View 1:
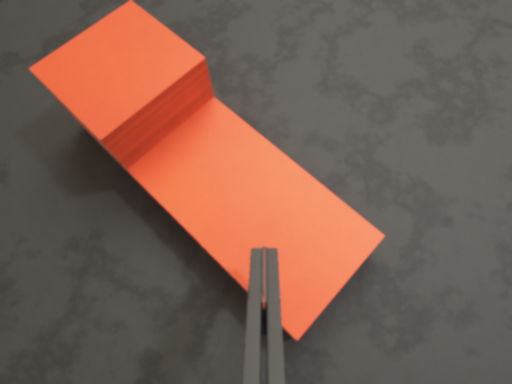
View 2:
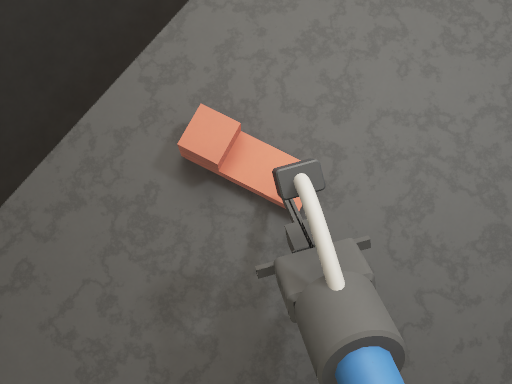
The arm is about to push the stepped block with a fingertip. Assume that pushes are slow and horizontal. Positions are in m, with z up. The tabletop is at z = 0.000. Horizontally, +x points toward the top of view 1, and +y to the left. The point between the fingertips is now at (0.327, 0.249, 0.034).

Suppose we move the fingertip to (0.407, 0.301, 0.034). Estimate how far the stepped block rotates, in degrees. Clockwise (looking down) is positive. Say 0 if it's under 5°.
0

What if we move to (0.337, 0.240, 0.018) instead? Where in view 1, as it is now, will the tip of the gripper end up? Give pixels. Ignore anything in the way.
(285, 244)

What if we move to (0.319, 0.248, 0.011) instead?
(266, 290)

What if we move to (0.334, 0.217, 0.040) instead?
(359, 236)
